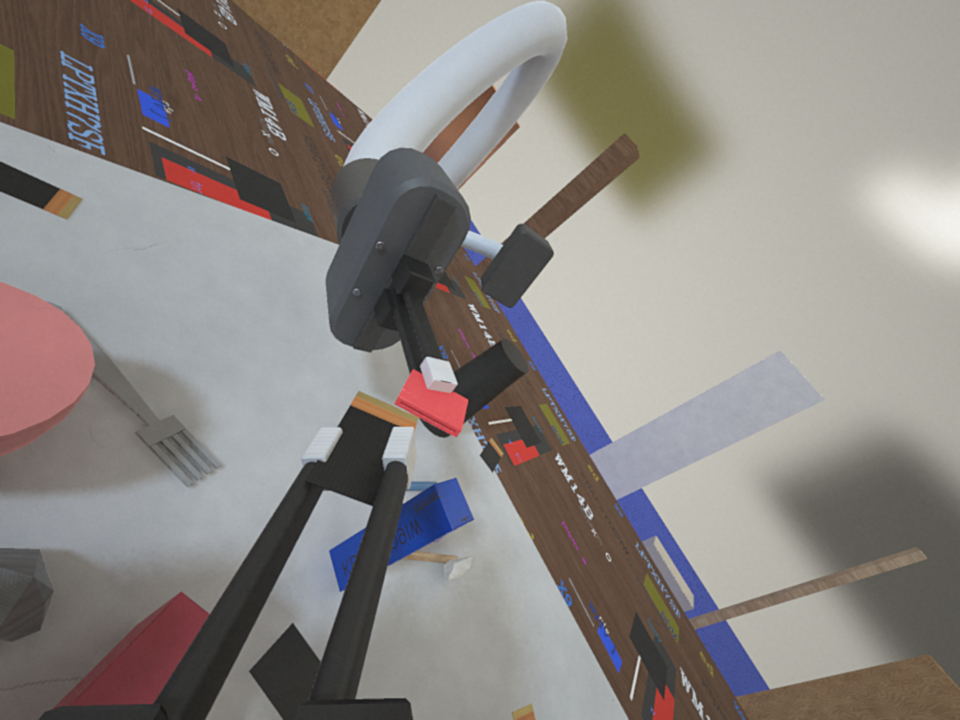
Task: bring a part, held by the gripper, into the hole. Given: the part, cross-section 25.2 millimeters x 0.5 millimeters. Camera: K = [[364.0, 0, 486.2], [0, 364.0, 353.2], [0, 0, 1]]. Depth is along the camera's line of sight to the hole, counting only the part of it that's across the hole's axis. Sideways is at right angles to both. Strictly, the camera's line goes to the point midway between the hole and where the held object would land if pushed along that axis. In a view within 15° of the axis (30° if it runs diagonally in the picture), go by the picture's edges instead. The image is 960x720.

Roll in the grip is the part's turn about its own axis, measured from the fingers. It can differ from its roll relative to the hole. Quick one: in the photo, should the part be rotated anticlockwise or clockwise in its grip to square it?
It should be rotated anticlockwise in its grip.

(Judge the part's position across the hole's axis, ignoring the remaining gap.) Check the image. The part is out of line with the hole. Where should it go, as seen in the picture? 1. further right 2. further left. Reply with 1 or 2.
1

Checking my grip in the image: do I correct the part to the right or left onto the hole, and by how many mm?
Right, 16.3 mm

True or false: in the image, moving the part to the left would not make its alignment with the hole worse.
False

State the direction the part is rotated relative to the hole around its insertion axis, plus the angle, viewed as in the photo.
counterclockwise, 2°

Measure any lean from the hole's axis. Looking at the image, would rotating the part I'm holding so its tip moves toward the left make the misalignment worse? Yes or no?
Yes

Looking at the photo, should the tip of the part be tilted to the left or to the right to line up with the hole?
To the right.

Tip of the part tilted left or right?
Left

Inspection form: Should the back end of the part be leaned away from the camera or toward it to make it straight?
The back end should be leaned 3° away from the camera.

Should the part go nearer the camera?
No
